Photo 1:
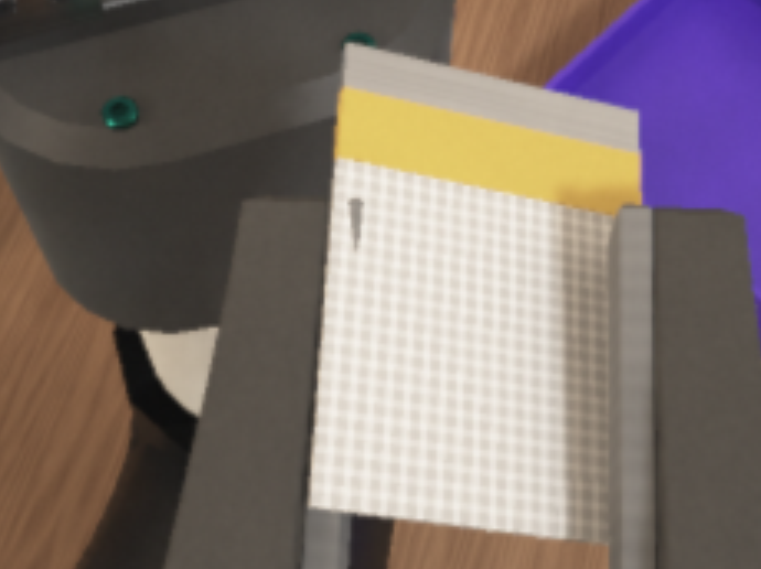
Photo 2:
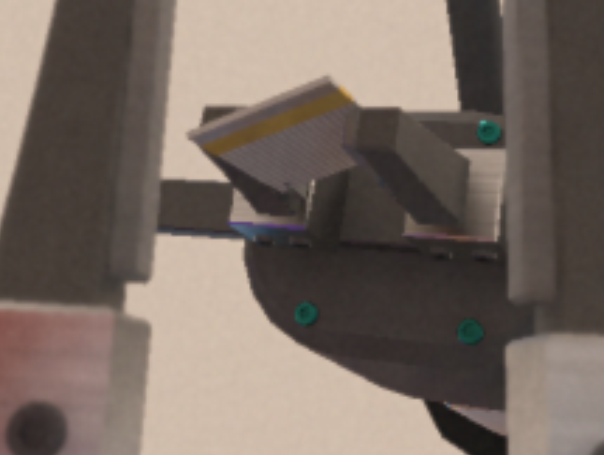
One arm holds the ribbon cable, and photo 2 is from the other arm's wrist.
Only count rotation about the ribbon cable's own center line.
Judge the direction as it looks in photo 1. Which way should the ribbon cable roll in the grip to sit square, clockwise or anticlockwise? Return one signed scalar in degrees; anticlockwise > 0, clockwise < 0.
22
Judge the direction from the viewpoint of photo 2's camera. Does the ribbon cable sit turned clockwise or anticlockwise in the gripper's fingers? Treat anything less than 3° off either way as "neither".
anticlockwise
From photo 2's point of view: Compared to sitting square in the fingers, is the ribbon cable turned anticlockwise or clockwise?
anticlockwise
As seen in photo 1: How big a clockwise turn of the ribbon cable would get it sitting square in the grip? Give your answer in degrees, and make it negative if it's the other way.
-22
